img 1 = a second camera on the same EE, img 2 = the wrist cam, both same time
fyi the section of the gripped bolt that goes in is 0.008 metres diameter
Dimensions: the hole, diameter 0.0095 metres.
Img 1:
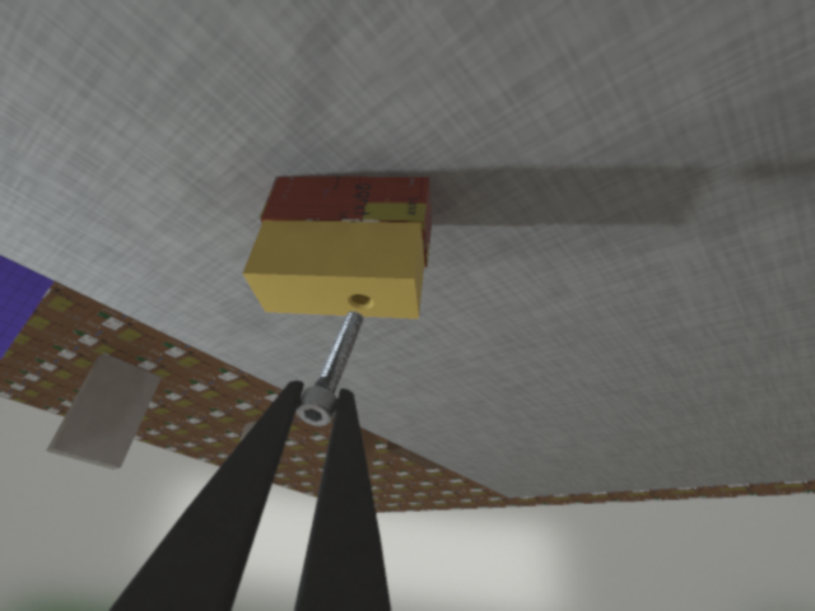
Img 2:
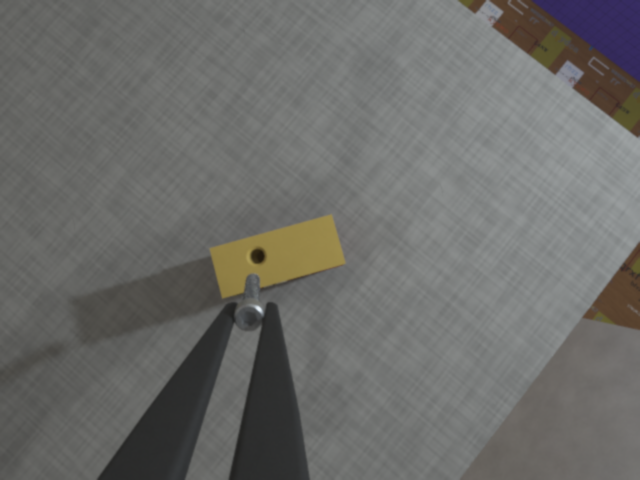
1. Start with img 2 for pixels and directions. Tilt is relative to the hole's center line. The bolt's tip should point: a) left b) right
b

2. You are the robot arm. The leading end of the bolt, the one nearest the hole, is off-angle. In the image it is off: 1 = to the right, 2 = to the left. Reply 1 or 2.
2

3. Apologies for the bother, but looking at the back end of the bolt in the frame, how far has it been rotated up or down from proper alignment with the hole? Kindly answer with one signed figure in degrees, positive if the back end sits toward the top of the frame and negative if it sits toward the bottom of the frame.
-15.6°

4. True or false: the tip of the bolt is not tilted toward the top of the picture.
False

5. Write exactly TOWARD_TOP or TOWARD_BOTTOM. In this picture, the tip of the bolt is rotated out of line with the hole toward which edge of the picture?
TOWARD_TOP

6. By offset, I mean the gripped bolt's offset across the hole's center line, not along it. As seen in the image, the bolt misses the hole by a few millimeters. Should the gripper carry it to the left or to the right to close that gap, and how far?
To the left, 1 mm

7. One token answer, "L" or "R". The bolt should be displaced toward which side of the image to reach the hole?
L

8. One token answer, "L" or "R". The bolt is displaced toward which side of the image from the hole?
R

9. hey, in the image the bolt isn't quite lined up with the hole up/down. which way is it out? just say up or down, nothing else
down

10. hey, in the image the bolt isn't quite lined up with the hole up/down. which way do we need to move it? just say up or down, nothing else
up

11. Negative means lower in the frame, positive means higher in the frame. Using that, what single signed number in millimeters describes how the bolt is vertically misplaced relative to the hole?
-13 mm
